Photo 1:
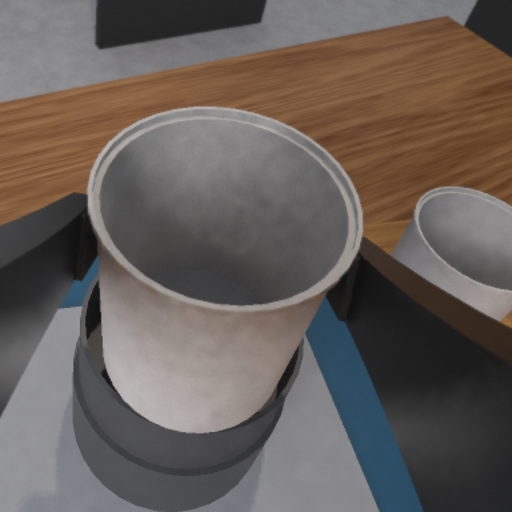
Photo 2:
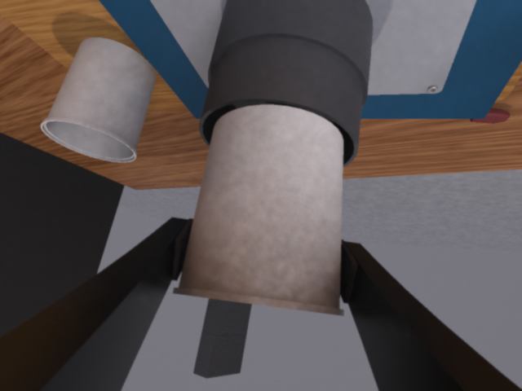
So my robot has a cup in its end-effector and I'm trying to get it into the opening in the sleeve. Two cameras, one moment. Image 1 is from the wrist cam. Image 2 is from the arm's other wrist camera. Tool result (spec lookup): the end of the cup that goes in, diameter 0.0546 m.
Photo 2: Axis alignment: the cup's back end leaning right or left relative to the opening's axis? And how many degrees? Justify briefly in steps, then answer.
Leading end at (277, 142)
50 mm back along its center line: (262, 260)
If it were straight, that would be at (257, 260)
The difference has a component of 5.7 px right
At about 2.64 px/mm, that's 5.7 / 2.64 = 2.2 mm
Its back end leans asin(2.2 / 50) = 3° that way, so its leading end points left
Final answer: Right, 3°
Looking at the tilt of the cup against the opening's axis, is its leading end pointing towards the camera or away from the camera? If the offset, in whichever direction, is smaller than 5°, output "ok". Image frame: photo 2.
ok
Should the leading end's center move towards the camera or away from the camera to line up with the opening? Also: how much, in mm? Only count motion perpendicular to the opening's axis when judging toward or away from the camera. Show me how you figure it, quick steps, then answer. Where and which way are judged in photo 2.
Photo 2: leading end at (277, 142), opening at (276, 145)
Photo 1: leading end at (193, 341), opening at (194, 320)
Let g be the gap along the axis, d the offset away from photo 2's camera, and s the offset to the right in photo 2
s ≈ 0.1 mm
In photo 2 it looks -1.4 mm out along the axis: 0.9 g + 0.44 d = -1.4
In photo 1 it looks -6.1 mm out along the axis: 0.55 g + 0.82 d - 0.15 s = -6.1
Solving: g = 3.1 mm, d = -9.5 mm
Final answer: Away, 9.5 mm
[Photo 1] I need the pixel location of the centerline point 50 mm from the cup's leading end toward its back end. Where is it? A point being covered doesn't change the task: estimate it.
(216, 237)
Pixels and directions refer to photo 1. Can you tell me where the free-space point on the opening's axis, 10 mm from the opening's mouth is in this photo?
(199, 302)
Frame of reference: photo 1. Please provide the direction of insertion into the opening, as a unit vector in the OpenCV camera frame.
[-0.15, 0.70, 0.70]
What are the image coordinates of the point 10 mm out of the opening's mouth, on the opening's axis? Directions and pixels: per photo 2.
(273, 165)
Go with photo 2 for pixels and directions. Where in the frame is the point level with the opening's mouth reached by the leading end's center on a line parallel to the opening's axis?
(278, 136)
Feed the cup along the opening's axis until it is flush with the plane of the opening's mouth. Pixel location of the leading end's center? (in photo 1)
(192, 347)
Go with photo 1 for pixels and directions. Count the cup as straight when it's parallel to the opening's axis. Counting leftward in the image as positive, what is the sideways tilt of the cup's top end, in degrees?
2°
